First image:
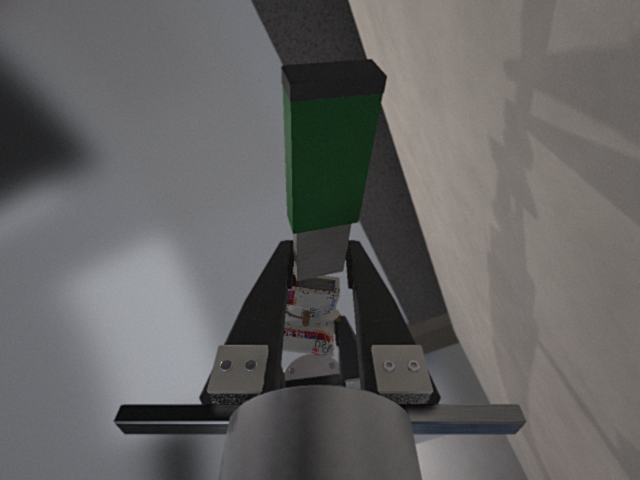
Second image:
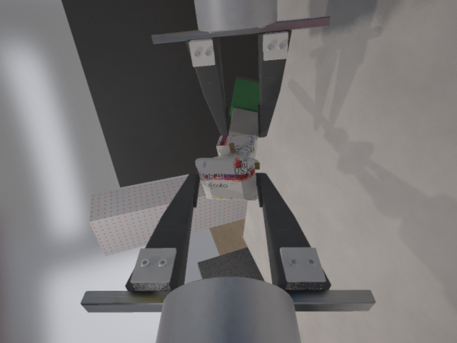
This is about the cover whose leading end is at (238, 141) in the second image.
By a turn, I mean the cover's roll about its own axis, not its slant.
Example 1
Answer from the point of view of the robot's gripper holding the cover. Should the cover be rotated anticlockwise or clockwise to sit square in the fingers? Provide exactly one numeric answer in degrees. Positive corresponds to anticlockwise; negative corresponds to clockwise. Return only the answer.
-9

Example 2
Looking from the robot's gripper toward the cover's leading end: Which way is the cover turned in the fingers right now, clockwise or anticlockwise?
Anticlockwise

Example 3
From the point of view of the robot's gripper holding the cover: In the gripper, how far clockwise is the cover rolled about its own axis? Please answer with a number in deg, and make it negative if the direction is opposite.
-9
